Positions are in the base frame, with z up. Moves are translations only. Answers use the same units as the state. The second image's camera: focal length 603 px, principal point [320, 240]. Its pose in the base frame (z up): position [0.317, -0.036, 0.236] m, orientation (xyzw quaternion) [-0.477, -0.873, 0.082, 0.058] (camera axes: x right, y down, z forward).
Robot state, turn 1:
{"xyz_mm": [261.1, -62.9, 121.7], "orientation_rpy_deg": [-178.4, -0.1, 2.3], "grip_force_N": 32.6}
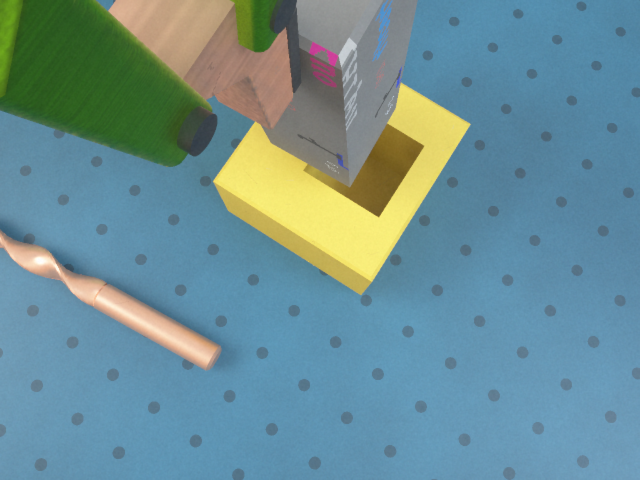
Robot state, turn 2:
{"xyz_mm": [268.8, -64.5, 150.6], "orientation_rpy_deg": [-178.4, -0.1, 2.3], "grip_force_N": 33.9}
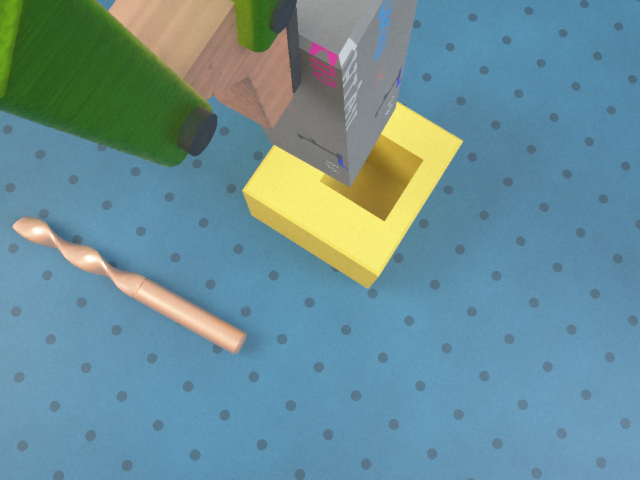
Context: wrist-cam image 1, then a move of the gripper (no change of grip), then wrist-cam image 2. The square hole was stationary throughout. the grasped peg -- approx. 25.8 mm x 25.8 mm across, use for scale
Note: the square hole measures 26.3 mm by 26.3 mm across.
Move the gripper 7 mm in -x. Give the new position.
[261.8, -64.5, 150.6]
